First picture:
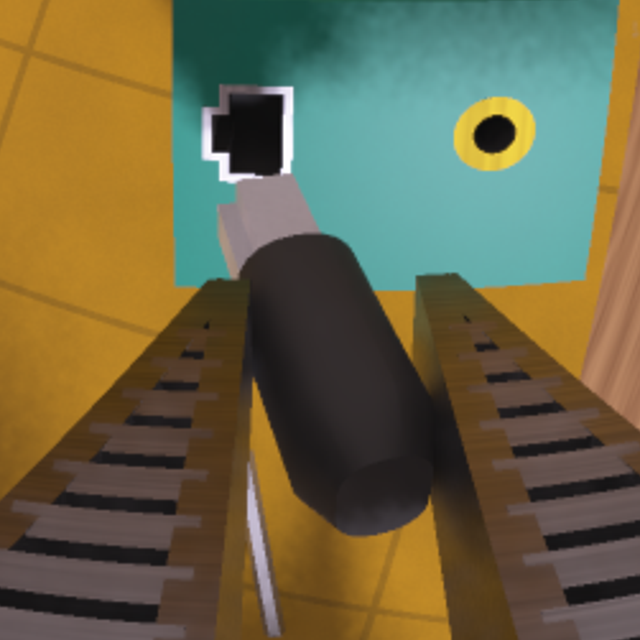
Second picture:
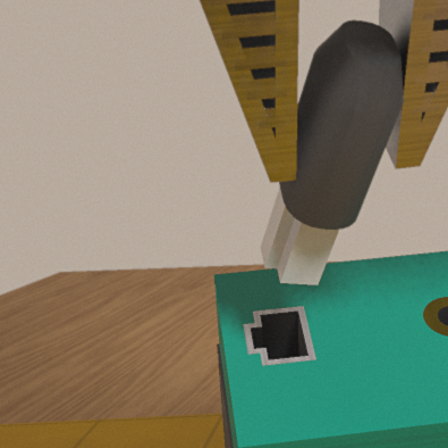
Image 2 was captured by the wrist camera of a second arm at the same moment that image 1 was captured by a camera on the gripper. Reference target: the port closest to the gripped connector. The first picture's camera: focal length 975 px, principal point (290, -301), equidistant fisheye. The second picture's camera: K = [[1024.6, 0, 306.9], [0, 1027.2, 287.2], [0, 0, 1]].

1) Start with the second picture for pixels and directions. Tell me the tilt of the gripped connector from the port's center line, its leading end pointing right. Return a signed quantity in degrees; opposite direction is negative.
-15.1
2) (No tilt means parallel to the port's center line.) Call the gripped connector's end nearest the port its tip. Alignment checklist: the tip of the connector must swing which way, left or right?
right
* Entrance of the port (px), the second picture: (283, 335)
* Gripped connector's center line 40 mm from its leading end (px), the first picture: (369, 466)
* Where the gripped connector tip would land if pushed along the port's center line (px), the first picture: (267, 147)
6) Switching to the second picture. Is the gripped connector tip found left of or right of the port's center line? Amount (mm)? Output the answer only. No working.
Right, 1.9 mm
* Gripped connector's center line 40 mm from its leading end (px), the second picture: (362, 65)
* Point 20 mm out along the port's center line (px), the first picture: (249, 205)
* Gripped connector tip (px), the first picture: (264, 214)
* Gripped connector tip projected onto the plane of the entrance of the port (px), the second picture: (294, 340)
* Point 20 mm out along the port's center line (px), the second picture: (281, 249)
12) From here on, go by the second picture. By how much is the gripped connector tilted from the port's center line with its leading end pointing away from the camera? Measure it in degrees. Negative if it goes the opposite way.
+4.7
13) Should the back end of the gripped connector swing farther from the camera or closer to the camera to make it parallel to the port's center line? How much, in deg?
Farther, 4.7°
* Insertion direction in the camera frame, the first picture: [0.00, 0.01, 1.00]
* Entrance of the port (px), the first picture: (255, 135)
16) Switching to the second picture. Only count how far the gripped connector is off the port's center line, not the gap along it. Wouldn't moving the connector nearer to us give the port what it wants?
No
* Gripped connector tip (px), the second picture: (293, 260)
